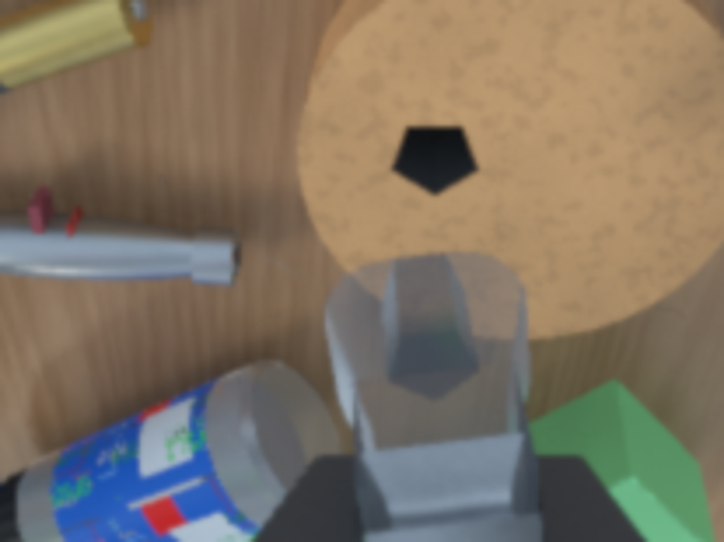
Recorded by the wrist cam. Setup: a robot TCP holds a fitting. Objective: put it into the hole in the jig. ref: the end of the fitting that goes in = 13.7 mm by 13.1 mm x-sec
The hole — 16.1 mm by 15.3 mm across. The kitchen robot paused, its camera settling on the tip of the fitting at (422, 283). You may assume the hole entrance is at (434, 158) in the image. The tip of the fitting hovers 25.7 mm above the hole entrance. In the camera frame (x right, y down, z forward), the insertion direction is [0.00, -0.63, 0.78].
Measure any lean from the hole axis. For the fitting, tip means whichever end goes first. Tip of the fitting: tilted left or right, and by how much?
Left by 5°
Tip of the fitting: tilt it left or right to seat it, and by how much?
Right by 5°
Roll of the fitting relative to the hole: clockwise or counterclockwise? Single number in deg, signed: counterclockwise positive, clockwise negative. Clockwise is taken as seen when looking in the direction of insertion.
4
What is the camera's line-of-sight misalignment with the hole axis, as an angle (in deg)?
34
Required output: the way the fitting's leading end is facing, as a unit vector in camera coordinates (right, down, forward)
[-0.09, -0.56, 0.83]
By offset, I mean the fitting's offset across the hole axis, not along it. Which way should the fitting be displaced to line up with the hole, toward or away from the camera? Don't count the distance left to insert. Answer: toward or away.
toward
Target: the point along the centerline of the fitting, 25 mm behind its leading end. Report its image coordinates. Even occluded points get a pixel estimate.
(434, 383)
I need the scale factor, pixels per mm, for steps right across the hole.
5.6
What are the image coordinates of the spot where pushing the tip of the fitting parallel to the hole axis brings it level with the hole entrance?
(425, 192)
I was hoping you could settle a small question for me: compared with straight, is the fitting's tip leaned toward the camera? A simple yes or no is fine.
No
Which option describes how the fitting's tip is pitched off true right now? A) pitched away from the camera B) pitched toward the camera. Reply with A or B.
A
